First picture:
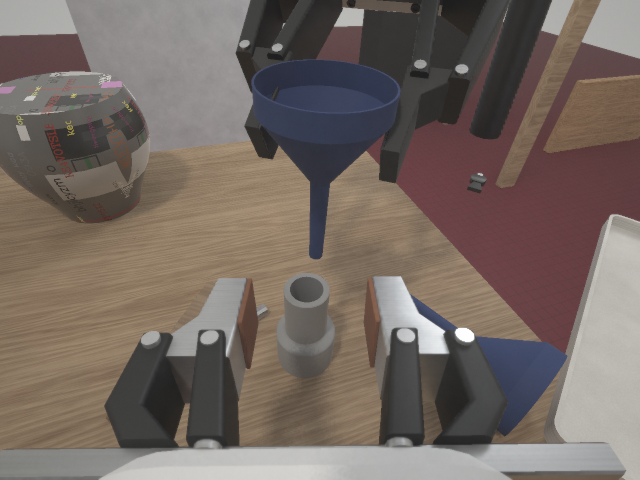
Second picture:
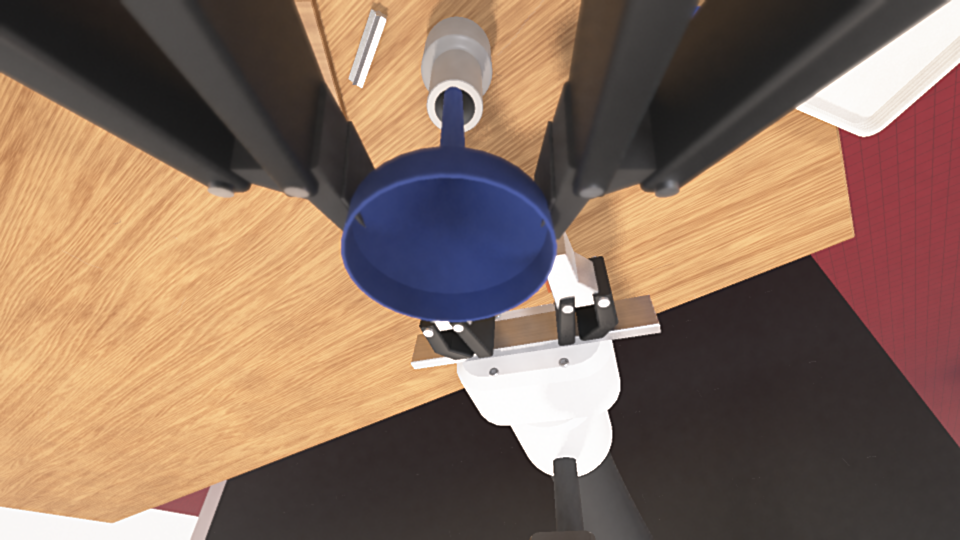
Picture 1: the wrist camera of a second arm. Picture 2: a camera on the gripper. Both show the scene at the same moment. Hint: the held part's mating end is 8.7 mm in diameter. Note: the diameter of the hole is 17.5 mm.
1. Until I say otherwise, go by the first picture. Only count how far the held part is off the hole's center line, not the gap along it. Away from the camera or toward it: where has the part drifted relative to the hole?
Away from it

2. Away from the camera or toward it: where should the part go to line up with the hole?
Toward it

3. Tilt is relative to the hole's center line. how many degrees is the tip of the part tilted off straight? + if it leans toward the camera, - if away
-2°

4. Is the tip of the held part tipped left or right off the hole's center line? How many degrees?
Left, 1°
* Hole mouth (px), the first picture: (306, 289)
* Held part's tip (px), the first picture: (315, 254)
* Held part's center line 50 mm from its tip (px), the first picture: (320, 171)
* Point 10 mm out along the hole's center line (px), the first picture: (307, 275)
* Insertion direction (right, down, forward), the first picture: [-0.04, 0.75, 0.66]
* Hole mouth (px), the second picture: (454, 108)
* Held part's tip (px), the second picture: (453, 95)
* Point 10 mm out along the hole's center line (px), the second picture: (454, 119)
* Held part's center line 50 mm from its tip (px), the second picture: (452, 173)
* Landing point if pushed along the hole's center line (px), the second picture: (454, 79)
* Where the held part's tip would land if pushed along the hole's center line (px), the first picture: (314, 273)

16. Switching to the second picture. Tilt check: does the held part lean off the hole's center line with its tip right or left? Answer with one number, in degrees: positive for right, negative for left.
-1

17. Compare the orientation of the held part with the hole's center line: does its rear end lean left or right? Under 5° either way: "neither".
neither
